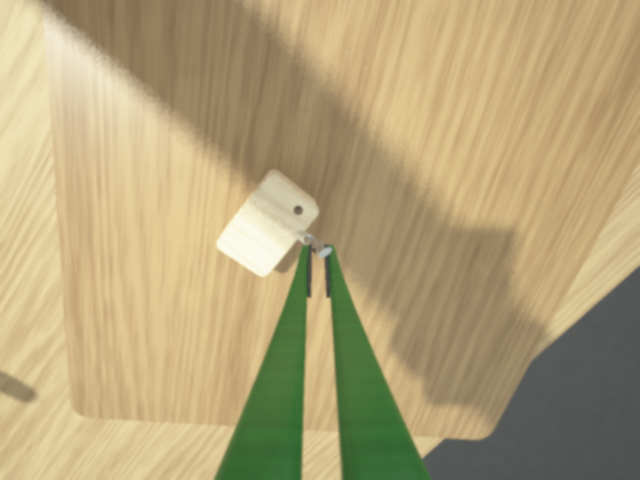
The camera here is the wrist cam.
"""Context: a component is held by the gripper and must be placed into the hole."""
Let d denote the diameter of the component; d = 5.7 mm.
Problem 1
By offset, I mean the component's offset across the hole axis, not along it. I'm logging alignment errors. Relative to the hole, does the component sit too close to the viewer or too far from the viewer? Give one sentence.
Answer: It sits too far from the viewer.
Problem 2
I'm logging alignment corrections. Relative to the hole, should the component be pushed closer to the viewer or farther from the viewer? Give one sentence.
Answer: It should be pushed closer to the viewer.
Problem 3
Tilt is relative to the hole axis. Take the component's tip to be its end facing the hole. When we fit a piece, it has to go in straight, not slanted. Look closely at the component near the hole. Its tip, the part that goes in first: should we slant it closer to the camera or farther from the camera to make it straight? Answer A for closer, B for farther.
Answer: A
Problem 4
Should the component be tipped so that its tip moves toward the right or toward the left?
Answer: Its tip should move toward the right.
